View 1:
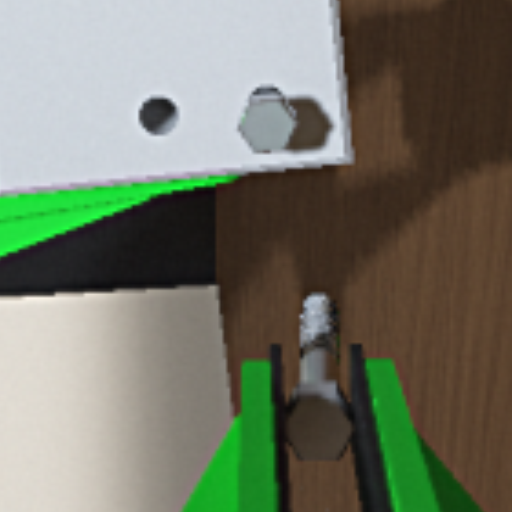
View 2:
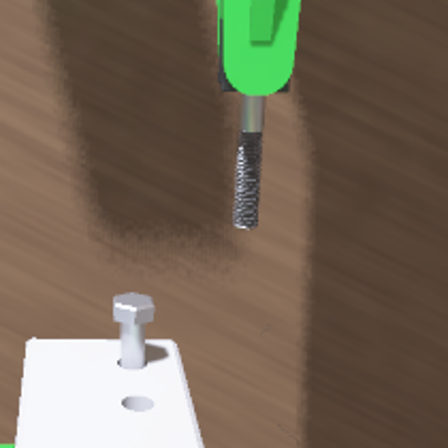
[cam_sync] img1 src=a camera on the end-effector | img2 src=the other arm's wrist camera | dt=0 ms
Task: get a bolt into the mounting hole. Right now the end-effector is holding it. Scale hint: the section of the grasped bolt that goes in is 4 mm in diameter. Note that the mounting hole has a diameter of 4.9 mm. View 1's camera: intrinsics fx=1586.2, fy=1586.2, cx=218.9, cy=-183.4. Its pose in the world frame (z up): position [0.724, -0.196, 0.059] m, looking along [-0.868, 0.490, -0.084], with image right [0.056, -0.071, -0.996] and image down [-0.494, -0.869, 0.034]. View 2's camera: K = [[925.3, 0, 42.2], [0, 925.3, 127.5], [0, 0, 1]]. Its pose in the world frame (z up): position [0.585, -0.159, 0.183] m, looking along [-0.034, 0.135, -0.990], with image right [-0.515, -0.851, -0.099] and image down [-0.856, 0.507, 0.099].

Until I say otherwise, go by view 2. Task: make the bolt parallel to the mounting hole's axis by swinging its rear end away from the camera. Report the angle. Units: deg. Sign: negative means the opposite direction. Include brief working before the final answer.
If it were straight, the bolt would be seen about 73° from end-on
It's seen about 70° from end-on
Its rear end leans 73 - 70 = 3° towards the camera, so its tip points away from the camera
Answer: 3
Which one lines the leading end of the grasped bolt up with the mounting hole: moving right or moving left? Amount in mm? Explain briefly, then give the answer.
Tip at [245, 225], mounting hole at [137, 403]
Gap along the axis ≈ 22.2 mm
Pushed straight in, it lands at [239, 354]
Its miss has a component of 99.1 px right
Scale that way ≈ 6.53 px/mm
Offset = 99.1 / 6.53 = 15.2 mm
Answer: Left, 15.2 mm
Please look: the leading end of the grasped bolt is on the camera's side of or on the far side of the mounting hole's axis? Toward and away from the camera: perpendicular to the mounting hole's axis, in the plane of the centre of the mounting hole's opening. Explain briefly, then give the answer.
View 2: tip at [245, 225], mounting hole at [137, 403]
View 1: tip at [320, 311], mounting hole at [158, 115]
Let g be the gap along the axis, d the offset away from view 2's camera, and s the offset to the right in view 2
s ≈ 15.2 mm
In view 2 it looks 28.2 mm out along the axis: 0.88 g + 0.47 d - 0.03 s = 28.2
In view 1 it looks 21.7 mm across the axis (right is positive): 0.98 d + 0.18 s = 21.7
Solving: g = 22.2 mm, d = 19.4 mm
Answer: Far side
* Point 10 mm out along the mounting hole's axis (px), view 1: [154, 135]
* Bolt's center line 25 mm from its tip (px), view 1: [318, 408]
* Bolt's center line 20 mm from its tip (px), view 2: [252, 102]
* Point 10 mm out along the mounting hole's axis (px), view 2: [139, 339]
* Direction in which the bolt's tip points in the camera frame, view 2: [0.00, 0.97, 0.25]
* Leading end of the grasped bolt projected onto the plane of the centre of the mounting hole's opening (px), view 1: [311, 246]
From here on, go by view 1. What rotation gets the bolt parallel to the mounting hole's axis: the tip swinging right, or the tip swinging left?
Left
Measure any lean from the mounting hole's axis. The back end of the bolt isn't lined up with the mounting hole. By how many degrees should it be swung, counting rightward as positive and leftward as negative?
+3°
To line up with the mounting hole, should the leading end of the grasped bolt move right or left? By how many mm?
Left, 18.9 mm
